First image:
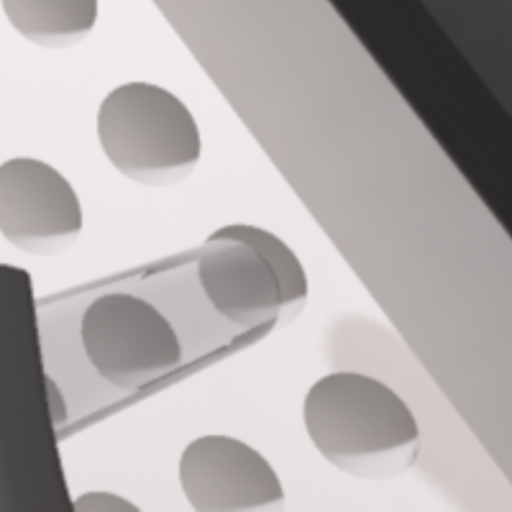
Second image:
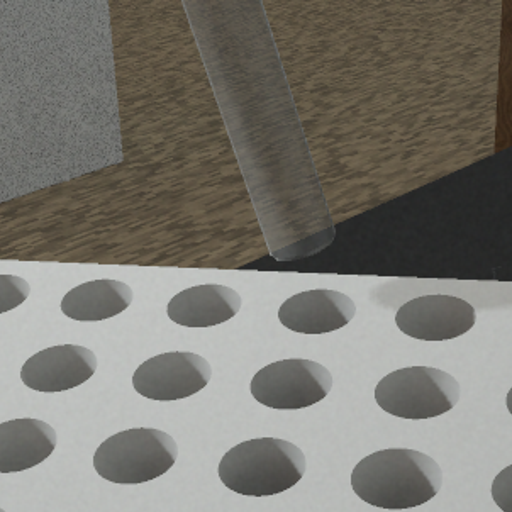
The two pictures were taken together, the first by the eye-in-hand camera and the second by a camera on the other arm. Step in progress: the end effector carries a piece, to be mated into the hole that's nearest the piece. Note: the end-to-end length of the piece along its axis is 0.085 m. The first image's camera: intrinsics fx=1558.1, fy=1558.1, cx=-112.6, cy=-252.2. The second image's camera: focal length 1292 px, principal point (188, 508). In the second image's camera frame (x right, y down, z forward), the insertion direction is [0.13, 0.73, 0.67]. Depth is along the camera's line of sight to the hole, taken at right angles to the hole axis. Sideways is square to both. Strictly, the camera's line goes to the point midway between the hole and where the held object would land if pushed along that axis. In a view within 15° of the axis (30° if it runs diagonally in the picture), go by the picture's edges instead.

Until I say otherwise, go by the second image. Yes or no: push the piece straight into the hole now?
No. Tilt the piece's tail end 13° to the right and 13° toward the viewer, pivoting on its leading end. Shift the piece 1 mm to the right and 4 mm toward the viewer. Then guide it straight in.
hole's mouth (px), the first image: (251, 277)
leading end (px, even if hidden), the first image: (233, 291)
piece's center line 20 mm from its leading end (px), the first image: (169, 317)
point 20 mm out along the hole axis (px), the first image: (200, 353)
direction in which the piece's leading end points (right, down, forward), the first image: [0.55, 0.14, 0.82]
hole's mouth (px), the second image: (316, 311)
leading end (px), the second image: (304, 247)
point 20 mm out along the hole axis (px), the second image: (309, 220)
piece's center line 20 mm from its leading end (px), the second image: (270, 147)
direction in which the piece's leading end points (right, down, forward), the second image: [0.35, 0.82, 0.46]
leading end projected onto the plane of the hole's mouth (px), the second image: (308, 299)
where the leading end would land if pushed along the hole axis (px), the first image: (262, 249)
